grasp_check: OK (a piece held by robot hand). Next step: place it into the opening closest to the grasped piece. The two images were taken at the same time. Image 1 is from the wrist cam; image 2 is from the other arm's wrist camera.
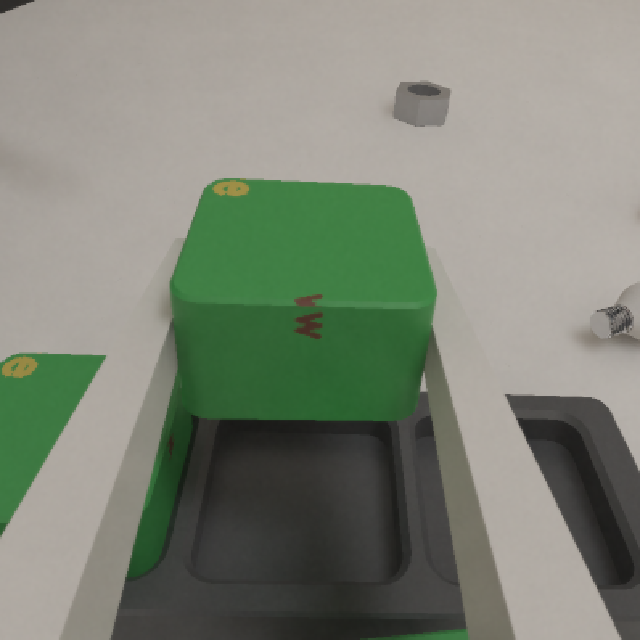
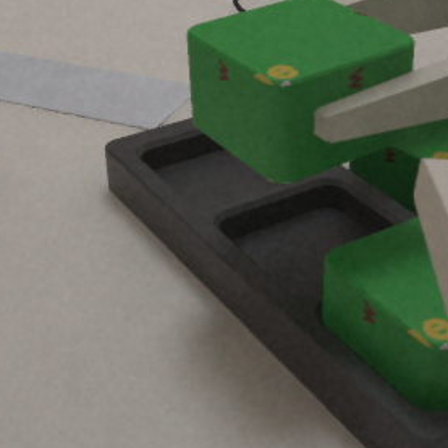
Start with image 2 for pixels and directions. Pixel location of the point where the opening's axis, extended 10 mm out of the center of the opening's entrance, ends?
(318, 205)
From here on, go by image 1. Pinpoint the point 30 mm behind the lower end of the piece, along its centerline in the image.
(307, 240)
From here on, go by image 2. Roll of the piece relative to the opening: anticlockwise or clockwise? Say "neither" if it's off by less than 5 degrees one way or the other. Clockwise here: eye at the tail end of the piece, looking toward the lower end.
neither
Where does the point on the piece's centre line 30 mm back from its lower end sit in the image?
(298, 41)
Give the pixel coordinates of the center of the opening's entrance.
(317, 230)
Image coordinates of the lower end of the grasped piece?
(298, 129)
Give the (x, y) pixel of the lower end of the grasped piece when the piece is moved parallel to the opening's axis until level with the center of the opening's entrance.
(296, 240)
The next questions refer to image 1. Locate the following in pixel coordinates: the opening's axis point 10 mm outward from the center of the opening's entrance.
(303, 457)
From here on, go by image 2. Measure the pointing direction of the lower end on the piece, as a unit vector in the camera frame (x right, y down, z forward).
[0.03, 0.86, 0.51]
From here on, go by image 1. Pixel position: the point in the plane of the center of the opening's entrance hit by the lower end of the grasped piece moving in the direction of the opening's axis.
(299, 451)
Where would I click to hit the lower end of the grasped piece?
(303, 342)
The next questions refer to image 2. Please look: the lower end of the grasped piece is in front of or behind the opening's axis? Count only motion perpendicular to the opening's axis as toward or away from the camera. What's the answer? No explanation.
in front
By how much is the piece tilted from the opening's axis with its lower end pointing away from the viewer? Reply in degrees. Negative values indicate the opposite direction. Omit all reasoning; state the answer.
0.9
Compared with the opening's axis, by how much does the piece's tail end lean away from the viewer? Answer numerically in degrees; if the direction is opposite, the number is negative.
-0.9
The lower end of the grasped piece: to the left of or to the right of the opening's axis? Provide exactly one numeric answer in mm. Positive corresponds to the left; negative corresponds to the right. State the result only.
7.1
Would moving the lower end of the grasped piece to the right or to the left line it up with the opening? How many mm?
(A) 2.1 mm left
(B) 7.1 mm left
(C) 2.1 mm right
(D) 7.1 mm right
D
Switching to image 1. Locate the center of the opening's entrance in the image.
(302, 480)
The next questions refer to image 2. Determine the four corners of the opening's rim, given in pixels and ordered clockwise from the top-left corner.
(211, 218), (333, 176), (428, 243), (298, 295)
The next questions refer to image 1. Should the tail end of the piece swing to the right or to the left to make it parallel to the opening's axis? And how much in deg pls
0.0 degrees
